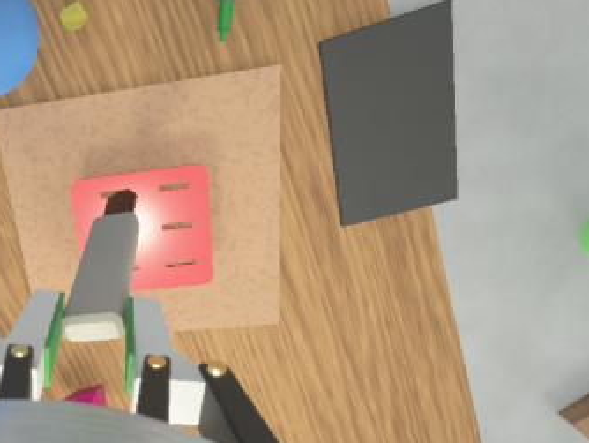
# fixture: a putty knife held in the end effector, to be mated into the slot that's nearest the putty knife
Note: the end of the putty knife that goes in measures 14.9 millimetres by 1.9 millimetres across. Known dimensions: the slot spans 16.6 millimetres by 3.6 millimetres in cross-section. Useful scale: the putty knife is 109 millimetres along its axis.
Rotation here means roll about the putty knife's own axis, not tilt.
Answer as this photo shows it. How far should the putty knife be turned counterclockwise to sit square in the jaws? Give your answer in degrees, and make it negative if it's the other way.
-16

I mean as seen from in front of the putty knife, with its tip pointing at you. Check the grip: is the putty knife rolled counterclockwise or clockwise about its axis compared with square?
Clockwise

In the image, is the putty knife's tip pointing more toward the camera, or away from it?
Away

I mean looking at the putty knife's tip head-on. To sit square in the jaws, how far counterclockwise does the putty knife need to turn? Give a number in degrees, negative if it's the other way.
+16

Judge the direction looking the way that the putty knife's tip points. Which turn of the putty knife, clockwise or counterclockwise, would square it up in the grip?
Clockwise
